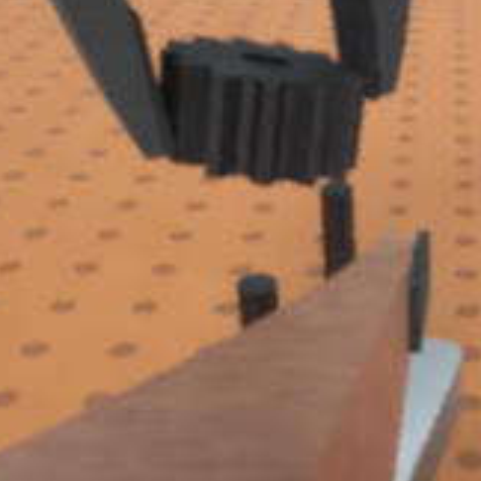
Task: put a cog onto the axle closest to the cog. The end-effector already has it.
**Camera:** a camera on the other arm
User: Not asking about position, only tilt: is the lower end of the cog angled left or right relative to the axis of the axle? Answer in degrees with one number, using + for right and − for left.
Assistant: -9

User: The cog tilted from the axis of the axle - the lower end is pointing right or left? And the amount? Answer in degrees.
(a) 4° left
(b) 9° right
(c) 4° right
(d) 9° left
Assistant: d

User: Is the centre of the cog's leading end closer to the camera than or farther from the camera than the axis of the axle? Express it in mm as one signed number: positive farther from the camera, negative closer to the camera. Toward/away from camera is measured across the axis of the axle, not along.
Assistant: -5

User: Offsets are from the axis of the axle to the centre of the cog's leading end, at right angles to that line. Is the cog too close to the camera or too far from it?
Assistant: Too close

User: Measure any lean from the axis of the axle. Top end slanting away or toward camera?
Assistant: away

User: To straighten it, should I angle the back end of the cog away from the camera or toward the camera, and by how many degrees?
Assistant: Toward the camera, 4 degrees

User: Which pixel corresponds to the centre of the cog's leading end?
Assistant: [258, 154]

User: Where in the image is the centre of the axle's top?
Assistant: [256, 283]

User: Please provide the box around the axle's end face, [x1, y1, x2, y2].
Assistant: [235, 273, 277, 292]

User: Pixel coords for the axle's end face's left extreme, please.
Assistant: [235, 284]

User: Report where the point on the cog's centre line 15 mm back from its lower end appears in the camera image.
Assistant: [264, 83]

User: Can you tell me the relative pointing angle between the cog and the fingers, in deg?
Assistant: 17°

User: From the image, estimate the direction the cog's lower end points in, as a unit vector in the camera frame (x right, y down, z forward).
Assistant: [-0.18, 0.90, 0.40]

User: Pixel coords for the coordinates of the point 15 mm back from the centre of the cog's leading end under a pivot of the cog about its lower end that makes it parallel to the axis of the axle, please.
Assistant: [252, 84]

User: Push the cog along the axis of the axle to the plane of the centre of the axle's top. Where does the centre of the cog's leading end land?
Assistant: [269, 292]
